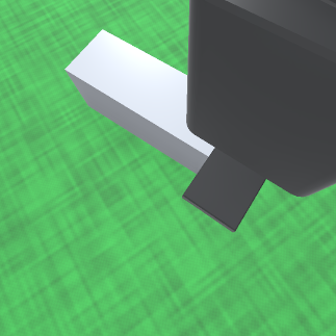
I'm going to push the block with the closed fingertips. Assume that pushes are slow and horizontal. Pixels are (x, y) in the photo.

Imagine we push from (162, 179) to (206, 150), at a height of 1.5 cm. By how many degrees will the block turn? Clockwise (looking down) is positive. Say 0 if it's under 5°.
-25

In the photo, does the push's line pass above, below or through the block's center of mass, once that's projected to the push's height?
Below it

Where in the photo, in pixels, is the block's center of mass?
(154, 105)

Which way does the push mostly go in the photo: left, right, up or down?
right
